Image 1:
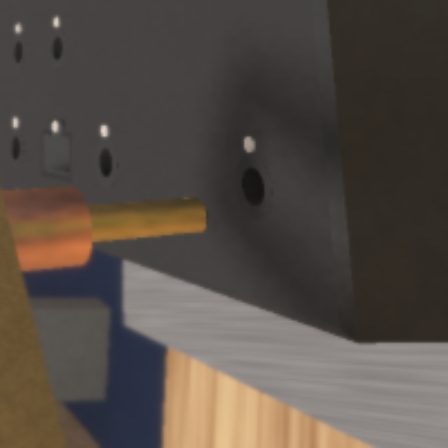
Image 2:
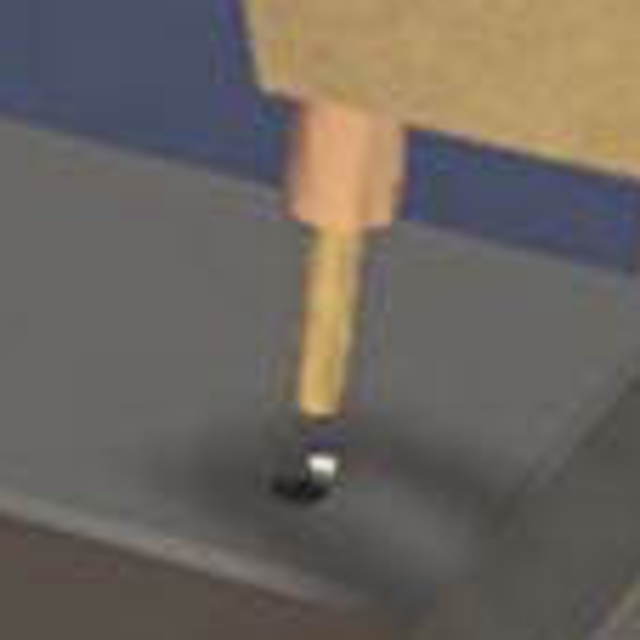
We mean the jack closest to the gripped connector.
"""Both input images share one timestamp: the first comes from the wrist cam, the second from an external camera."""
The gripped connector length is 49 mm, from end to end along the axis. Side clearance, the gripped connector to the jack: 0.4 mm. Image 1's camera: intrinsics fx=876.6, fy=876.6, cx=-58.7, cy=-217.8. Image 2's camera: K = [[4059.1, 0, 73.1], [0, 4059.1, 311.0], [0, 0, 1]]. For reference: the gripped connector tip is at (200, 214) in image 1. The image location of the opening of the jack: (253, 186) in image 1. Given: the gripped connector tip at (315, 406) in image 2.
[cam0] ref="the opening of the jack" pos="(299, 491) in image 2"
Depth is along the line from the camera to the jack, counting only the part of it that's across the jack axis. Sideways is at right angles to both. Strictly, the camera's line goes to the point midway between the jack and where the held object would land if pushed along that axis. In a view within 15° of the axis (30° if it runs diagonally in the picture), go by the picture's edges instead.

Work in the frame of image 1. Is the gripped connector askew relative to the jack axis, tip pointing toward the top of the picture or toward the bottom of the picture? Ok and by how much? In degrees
5° up
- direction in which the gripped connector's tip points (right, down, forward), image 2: [-0.08, 0.87, 0.49]
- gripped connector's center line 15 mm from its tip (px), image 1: (96, 223)
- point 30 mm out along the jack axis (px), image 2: (340, 142)
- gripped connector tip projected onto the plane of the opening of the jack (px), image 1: (263, 215)

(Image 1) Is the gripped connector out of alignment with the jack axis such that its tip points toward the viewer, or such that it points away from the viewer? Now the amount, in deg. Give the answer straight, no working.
1° away
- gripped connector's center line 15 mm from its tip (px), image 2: (336, 237)
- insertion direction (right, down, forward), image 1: [0.95, 0.16, 0.27]
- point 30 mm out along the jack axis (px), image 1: (46, 177)
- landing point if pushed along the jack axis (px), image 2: (302, 512)
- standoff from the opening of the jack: 9.3 mm

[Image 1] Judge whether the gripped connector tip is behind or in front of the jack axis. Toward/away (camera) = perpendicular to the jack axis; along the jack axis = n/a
in front

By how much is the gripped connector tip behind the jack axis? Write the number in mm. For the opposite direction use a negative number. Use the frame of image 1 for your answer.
-1.4
